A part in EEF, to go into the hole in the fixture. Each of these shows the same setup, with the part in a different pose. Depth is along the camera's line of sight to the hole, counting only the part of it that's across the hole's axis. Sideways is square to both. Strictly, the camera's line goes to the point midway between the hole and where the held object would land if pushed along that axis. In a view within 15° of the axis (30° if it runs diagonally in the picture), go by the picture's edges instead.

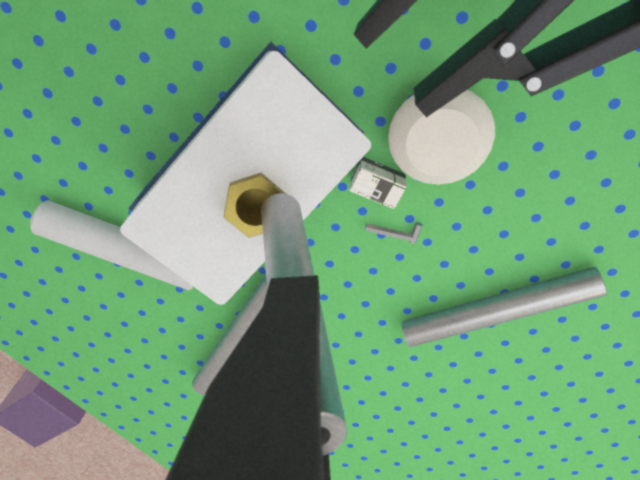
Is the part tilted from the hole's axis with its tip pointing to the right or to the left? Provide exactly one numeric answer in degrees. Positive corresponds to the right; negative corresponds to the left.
0
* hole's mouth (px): (255, 207)

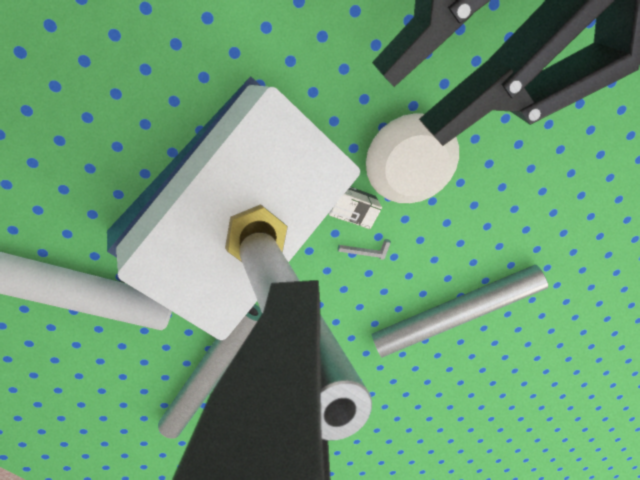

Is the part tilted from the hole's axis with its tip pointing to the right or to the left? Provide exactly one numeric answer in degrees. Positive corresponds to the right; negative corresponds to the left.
5

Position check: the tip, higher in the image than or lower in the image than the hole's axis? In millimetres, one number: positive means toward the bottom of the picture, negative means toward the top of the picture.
4
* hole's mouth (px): (258, 239)

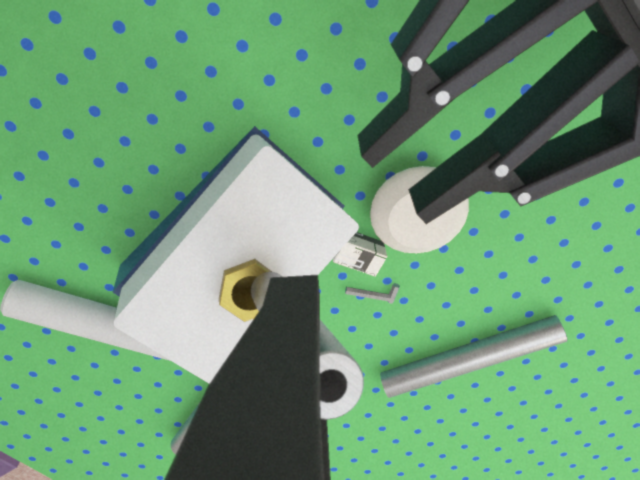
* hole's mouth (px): (250, 293)

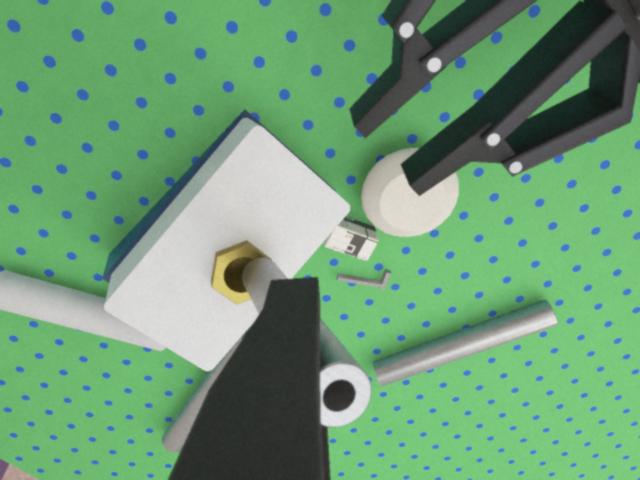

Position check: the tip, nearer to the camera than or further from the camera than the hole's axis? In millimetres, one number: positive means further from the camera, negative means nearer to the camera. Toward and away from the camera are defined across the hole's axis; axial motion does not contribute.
3
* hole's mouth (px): (242, 275)

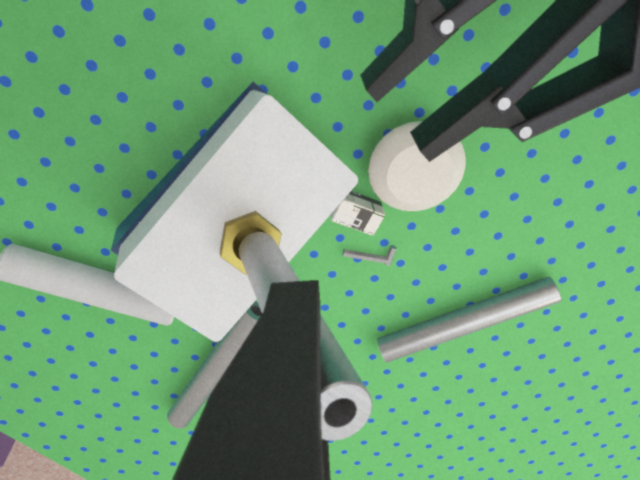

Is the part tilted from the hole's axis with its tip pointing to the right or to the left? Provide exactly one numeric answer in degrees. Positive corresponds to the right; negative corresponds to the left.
0
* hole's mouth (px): (251, 245)

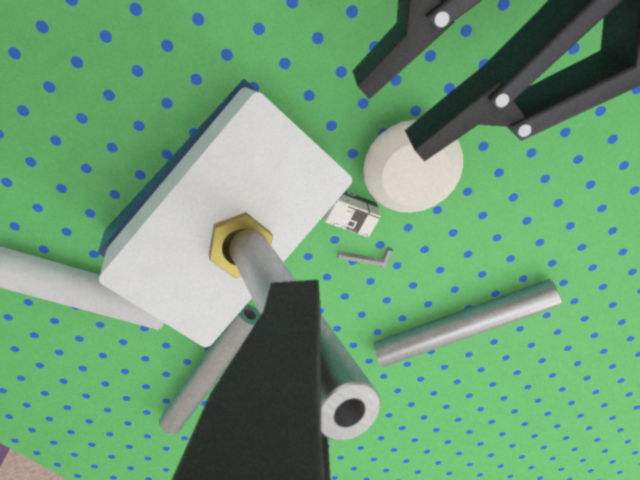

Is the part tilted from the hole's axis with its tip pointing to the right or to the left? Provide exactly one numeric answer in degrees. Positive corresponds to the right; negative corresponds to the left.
-3
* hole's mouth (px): (241, 247)
